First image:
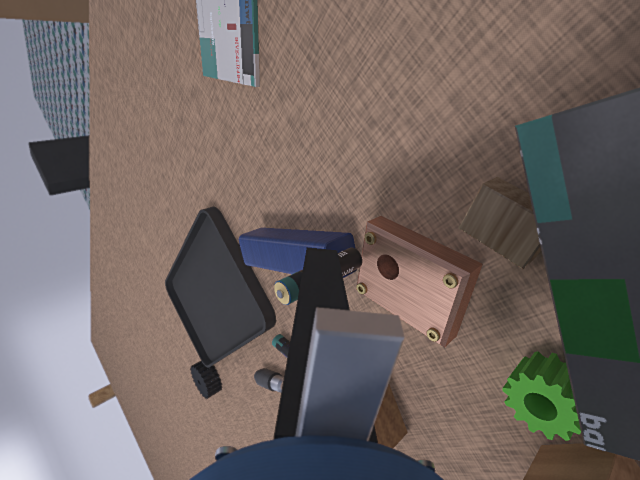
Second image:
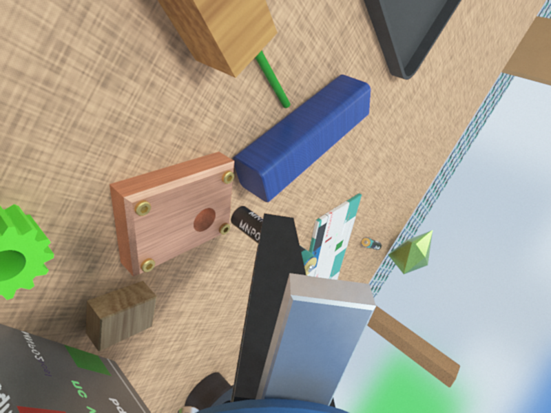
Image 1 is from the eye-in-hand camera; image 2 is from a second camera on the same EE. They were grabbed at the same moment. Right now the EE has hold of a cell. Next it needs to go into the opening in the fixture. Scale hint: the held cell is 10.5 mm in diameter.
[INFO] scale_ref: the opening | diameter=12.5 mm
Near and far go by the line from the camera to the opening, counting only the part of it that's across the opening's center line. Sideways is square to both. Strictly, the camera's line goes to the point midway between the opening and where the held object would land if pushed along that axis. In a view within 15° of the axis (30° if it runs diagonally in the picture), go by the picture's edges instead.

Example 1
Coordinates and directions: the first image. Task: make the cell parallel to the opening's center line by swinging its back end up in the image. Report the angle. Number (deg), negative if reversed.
-1
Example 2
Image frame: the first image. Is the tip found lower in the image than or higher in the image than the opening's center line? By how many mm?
11 mm higher
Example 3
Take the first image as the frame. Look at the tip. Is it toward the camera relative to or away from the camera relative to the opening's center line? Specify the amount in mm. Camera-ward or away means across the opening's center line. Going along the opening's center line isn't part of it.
10 mm away
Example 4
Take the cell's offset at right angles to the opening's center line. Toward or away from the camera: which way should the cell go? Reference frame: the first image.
Toward the camera
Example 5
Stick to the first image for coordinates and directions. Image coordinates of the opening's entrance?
[387, 267]
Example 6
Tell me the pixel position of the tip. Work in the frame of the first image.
[354, 257]
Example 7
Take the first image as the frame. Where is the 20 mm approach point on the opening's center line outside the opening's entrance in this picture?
[359, 283]
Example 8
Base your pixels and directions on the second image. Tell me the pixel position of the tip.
[238, 215]
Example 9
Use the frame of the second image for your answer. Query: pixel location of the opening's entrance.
[204, 219]
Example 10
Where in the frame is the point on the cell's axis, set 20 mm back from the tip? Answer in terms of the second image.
[268, 237]
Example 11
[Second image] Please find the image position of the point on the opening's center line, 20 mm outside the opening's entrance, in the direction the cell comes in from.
[233, 242]
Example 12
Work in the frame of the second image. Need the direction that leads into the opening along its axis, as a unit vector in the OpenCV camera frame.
[-0.71, -0.47, 0.52]
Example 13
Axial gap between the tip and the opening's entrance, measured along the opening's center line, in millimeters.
6 mm
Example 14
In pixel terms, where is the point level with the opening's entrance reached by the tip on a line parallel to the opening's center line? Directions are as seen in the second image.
[230, 208]
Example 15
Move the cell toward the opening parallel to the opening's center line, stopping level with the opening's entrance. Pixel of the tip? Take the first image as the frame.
[363, 253]
